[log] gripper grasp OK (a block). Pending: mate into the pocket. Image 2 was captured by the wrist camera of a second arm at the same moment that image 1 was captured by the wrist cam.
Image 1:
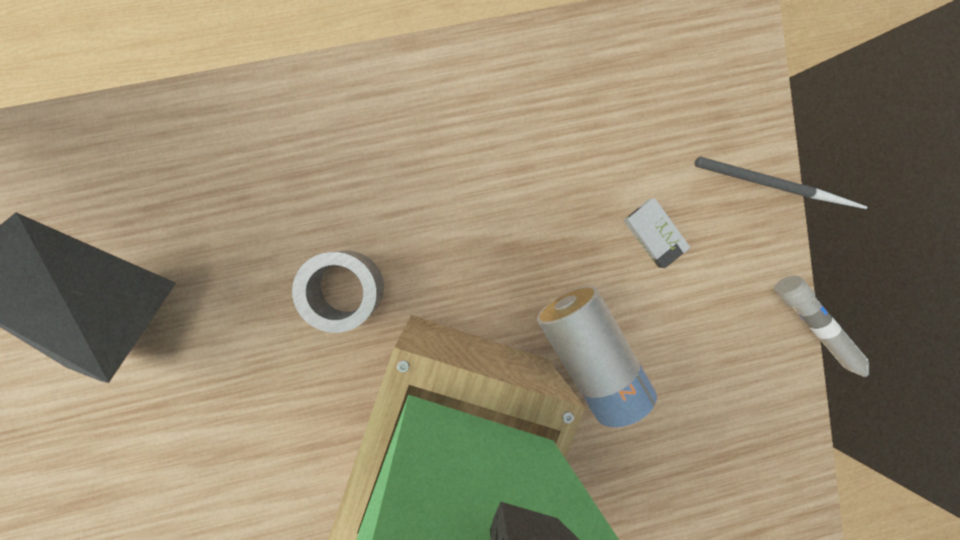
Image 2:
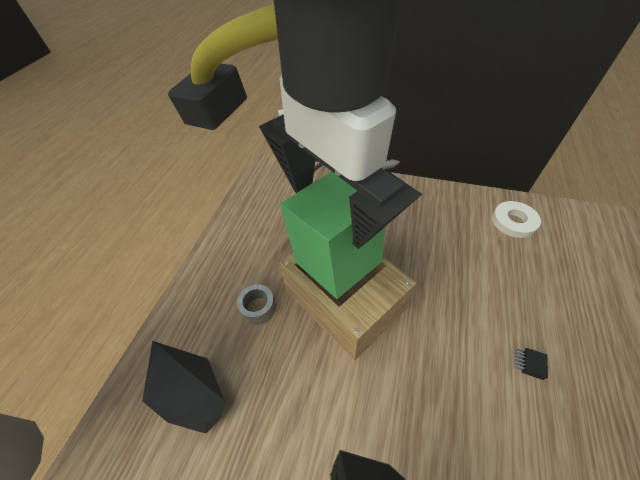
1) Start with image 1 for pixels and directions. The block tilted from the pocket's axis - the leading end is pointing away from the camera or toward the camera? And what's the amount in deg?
away, 6 degrees
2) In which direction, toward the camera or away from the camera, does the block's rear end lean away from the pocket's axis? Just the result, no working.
toward
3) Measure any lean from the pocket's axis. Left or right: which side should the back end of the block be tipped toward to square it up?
Left
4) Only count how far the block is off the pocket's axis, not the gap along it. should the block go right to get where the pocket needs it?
yes
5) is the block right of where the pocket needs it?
no
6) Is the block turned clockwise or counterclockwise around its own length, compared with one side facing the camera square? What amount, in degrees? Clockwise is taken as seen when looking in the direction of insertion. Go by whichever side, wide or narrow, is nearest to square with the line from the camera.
clockwise, 24 degrees
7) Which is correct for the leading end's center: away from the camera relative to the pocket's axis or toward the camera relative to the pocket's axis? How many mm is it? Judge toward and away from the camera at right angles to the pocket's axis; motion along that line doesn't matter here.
toward, 1 mm
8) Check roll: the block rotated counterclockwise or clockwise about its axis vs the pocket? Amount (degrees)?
clockwise, 1 degree
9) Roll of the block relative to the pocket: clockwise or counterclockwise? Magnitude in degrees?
clockwise, 1 degree
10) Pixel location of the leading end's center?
[456, 492]
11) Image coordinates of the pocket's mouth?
[459, 481]
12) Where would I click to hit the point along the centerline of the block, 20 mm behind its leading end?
[459, 531]
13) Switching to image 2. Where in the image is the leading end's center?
[338, 262]
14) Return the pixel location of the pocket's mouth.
[339, 265]
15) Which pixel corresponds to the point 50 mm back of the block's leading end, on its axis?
[334, 224]
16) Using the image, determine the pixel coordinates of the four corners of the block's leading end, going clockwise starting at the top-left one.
[296, 263], [339, 231], [382, 261], [337, 299]
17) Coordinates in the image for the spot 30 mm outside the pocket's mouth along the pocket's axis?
[339, 246]
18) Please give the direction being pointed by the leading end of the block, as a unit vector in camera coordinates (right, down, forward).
[0.11, 0.65, 0.75]
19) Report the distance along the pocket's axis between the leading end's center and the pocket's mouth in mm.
7 mm
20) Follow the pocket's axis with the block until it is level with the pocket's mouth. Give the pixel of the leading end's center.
[338, 266]
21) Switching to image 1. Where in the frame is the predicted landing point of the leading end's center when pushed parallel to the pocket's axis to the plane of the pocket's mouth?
[456, 480]
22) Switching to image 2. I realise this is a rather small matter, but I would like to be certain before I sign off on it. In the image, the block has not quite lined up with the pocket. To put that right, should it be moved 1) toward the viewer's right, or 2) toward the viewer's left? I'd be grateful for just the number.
1
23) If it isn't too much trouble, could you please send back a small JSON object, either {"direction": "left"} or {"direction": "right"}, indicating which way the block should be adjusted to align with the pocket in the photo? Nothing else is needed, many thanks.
{"direction": "right"}
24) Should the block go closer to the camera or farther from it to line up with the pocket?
Farther
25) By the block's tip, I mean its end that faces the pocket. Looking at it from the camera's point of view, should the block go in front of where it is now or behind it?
behind
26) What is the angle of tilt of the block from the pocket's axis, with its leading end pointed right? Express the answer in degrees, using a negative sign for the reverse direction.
4
